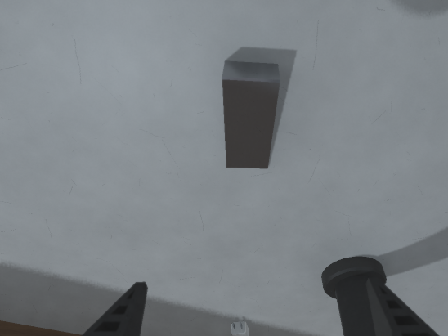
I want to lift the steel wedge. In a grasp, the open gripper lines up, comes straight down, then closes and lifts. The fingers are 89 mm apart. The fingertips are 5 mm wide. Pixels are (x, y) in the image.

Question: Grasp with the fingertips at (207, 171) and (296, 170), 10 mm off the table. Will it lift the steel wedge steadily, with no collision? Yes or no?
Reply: No
